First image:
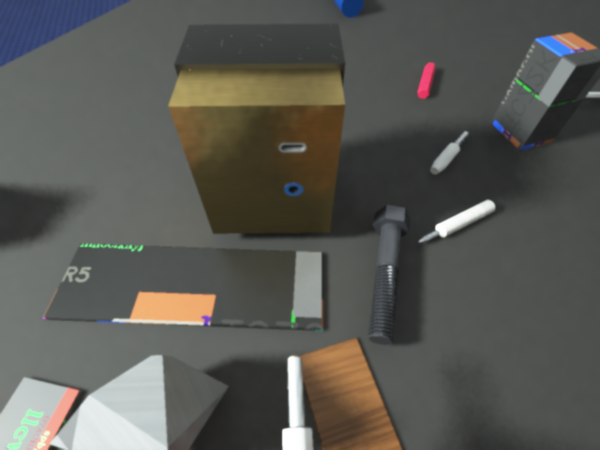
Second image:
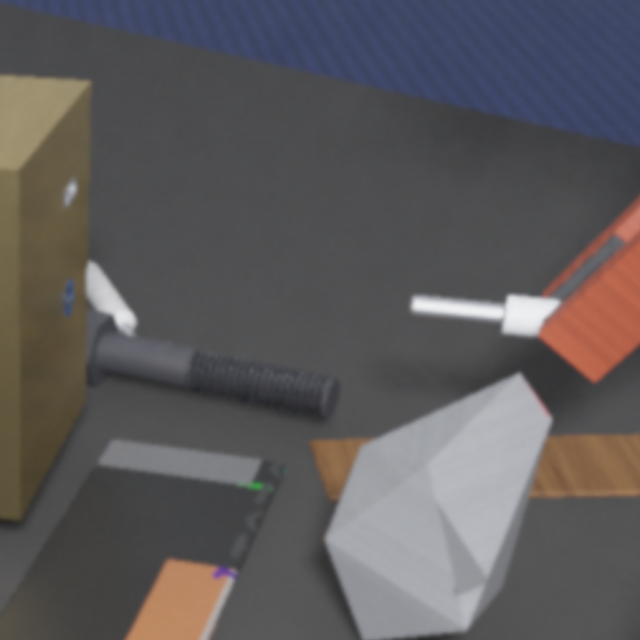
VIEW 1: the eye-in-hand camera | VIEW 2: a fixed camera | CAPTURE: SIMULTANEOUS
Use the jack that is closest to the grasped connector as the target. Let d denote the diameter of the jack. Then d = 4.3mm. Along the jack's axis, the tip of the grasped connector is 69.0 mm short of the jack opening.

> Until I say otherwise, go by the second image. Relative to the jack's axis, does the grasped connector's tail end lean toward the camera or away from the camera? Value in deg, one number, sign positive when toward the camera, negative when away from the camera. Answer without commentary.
-2

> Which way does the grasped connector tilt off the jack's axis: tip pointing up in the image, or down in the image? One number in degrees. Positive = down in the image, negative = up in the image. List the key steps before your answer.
Tip at (411, 305)
20 mm back along its center line: (515, 315)
If it were straight, that would be at (516, 314)
The difference has a component of 1.2 px down in the image
At about 5.23 px/mm, that's 1.2 / 5.23 = 0.2 mm
Its tail end leans asin(0.2 / 20) = 1° that way, so its tip points up in the image
=> -1
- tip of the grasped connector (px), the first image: (294, 356)
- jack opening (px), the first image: (293, 189)
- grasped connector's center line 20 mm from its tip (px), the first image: (297, 438)
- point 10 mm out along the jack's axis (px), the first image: (293, 208)
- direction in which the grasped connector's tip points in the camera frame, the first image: [-0.05, -0.82, 0.57]
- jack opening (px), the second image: (69, 298)
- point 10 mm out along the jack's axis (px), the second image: (116, 302)
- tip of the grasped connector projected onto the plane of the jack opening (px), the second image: (69, 275)
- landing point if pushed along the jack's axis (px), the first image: (293, 181)
